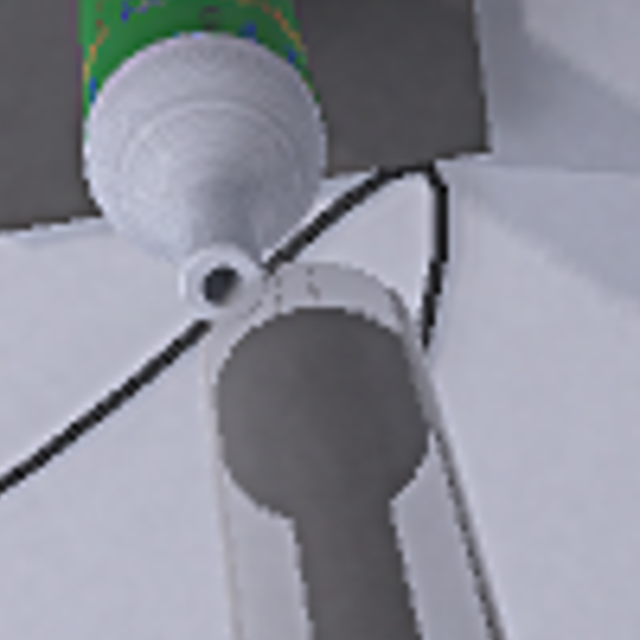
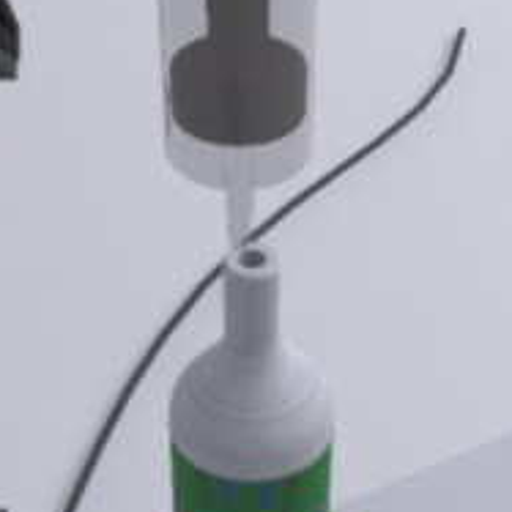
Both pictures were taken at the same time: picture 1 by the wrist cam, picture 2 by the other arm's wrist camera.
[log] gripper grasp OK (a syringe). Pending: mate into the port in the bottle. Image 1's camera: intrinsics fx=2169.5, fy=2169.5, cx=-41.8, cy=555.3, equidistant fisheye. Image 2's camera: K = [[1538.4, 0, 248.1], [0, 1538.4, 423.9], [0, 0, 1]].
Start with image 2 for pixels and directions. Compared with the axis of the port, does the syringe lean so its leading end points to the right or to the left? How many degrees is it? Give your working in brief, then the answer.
Leading end at (240, 242)
30 mm back along its center line: (238, 58)
If it were straight, that would be at (239, 57)
The difference has a component of 1.1 px to the left
At about 7.78 px/mm, that's 1.1 / 7.78 = 0.1 mm
Its back end leans asin(0.1 / 30) = 0° that way
Final answer: 0°
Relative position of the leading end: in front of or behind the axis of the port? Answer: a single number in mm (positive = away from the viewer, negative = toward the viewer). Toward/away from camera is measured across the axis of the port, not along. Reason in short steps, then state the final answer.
Image 2: leading end at (240, 242), port at (251, 258)
Image 1: leading end at (292, 275), port at (223, 286)
Let g be the gap along the axis, d the offset away from image 2's camera, and s the offset to the right in image 2
s ≈ -1.7 mm
In image 2 it looks 2.2 mm out along the axis: 0.78 g + 0.62 d = 2.2
In image 1 it looks 6.6 mm across the axis (right is positive): -0.63 d - 0.78 s = 6.6
Solving: g = 9.5 mm, d = -8.4 mm
Final answer: -8.4
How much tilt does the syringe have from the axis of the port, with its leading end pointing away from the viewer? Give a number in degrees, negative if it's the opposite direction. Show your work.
Leading end at (240, 242)
30 mm back along its center line: (238, 58)
If it were straight, that would be at (239, 57)
The difference has a component of 1.2 px toward the viewer
At about 4.13 px/mm, that's 1.2 / 4.13 = 0.3 mm
Its back end leans asin(0.3 / 30) = 1° that way, so its leading end points away from the viewer
Final answer: 1
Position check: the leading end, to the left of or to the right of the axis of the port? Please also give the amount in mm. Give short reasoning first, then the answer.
Leading end at (240, 242), port at (251, 258)
Gap along the axis ≈ 9.5 mm
Pushed straight in, it lands at (240, 294)
Its miss has a component of 11.7 px to the left
Scale that way ≈ 6.73 px/mm
Offset = 11.7 / 6.73 = 1.7 mm
Final answer: left, 1.7 mm
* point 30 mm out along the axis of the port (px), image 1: (244, 448)
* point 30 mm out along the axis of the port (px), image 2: (252, 85)
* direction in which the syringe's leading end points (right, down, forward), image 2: [0.00, 0.71, 0.71]
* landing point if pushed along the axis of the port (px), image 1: (283, 230)
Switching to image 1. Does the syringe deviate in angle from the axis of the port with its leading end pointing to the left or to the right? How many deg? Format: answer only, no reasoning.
left, 1°
